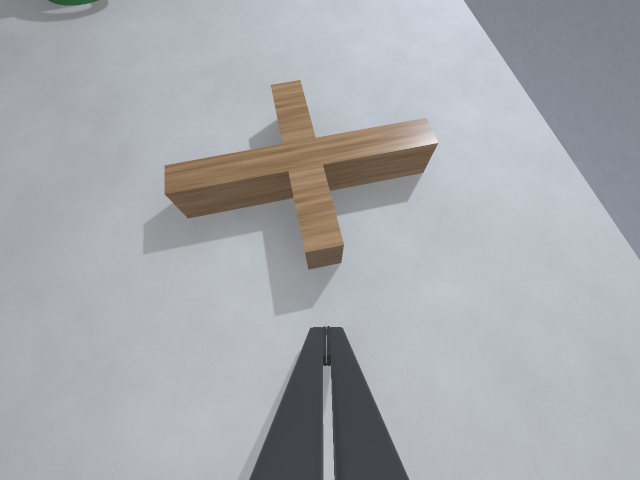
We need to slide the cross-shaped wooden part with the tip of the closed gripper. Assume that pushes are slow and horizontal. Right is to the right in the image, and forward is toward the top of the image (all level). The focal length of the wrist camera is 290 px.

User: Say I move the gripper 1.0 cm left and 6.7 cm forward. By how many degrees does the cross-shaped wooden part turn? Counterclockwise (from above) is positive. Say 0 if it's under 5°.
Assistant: 0
